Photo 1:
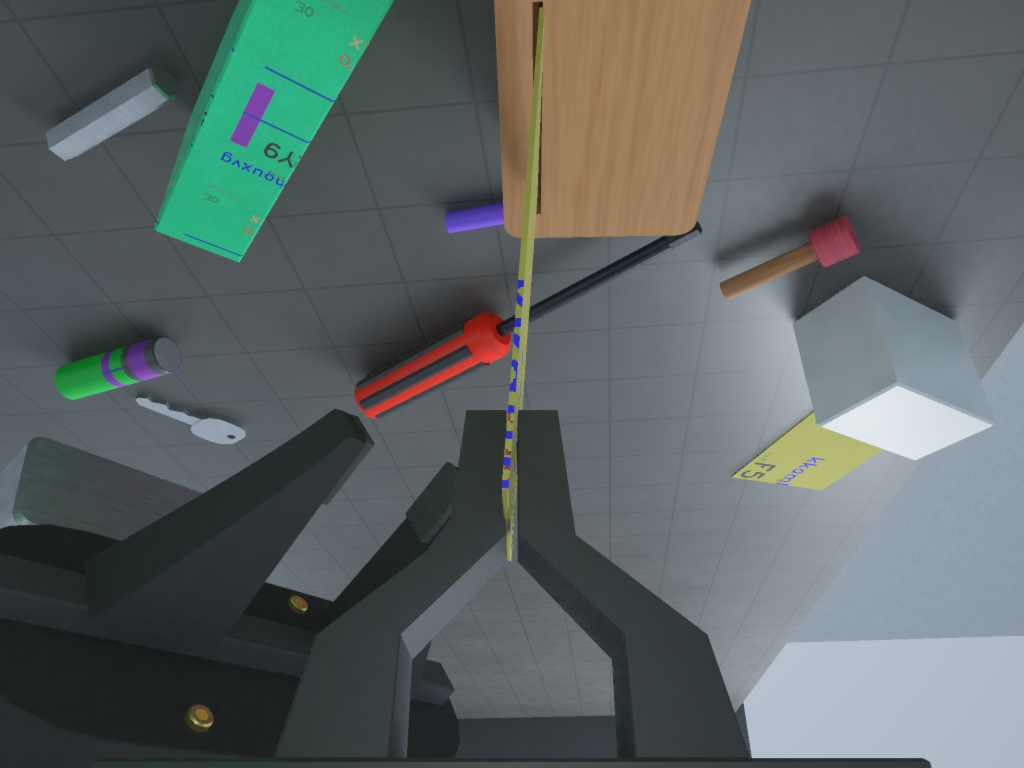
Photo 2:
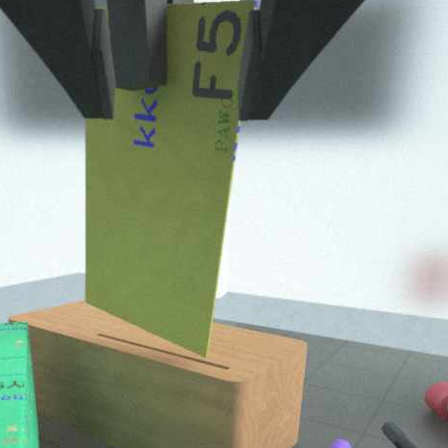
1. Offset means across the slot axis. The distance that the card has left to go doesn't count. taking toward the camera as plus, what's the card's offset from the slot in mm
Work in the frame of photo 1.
+6.5 mm
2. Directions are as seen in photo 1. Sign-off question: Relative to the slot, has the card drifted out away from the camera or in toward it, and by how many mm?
In toward the camera, 6.5 mm
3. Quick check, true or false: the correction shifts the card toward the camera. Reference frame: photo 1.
False
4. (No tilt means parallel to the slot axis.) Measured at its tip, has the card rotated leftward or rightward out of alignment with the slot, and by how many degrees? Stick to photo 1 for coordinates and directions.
Rightward, 4.8°
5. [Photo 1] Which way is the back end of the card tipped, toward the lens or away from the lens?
Away from the lens
